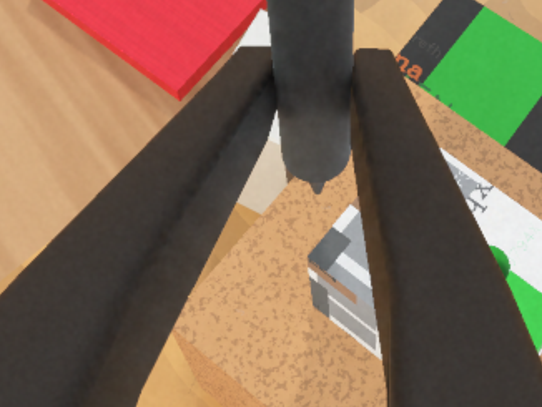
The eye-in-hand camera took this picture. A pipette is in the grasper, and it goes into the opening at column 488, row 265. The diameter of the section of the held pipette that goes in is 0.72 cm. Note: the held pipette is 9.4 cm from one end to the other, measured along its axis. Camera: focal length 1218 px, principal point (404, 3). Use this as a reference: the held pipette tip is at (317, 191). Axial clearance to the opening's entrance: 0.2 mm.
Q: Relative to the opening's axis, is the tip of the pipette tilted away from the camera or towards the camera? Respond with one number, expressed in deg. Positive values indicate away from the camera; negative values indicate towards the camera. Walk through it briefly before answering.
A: If it were straight, the pipette would be seen about 20° from end-on
It's seen about 22° from end-on
Its upper end leans 22 - 20 = 2° away from the camera, so its tip points towards the camera
Answer: -2
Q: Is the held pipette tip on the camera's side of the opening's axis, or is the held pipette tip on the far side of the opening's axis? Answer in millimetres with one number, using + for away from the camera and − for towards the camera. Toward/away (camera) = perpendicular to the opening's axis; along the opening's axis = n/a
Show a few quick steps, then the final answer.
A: Tip at (317, 191), opening at (488, 265)
Gap along the axis ≈ 0.2 mm
Pushed straight in, it lands at (317, 191)
Its miss has a component of 56.3 px away from the camera
Scale that way ≈ 5.22 px/mm
Offset = 56.3 / 5.22 = 10.8 mm
Answer: 10.8
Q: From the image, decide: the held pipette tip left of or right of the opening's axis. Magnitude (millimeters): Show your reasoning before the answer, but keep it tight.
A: Tip at (317, 191), opening at (488, 265)
Gap along the axis ≈ 0.2 mm
Pushed straight in, it lands at (317, 191)
Its miss has a component of 177.6 px left
Scale that way ≈ 5.43 px/mm
Offset = 177.6 / 5.43 = 32.7 mm
Answer: Left, 32.7 mm
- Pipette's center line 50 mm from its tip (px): (313, 68)
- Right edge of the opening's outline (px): (510, 267)
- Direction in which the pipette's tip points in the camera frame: [-0.05, 0.50, 0.86]
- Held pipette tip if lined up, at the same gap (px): (488, 265)
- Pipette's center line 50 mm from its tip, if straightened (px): (308, 74)
